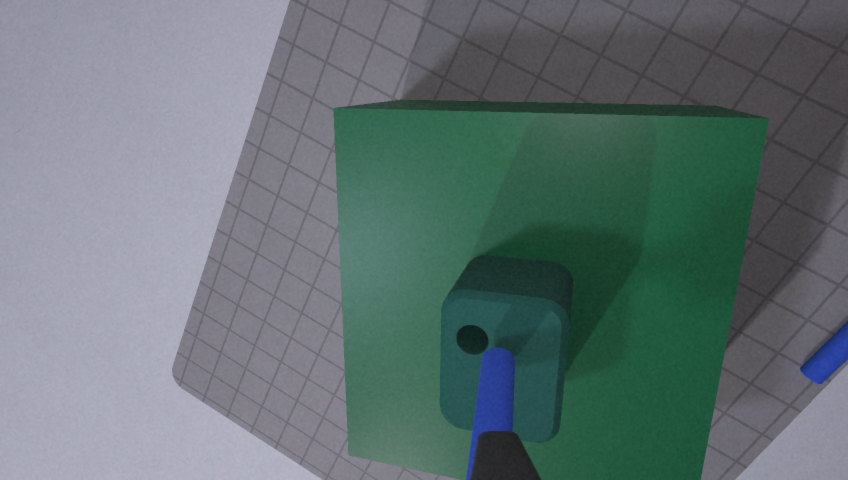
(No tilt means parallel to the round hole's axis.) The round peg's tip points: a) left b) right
a
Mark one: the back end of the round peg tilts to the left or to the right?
right
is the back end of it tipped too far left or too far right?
right
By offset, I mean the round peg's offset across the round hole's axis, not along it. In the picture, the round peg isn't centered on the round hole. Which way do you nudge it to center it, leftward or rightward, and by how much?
Leftward, 9 mm
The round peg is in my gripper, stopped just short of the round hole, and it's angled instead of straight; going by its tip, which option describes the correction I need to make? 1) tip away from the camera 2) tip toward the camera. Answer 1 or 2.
1
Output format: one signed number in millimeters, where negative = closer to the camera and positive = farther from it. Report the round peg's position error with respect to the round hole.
1
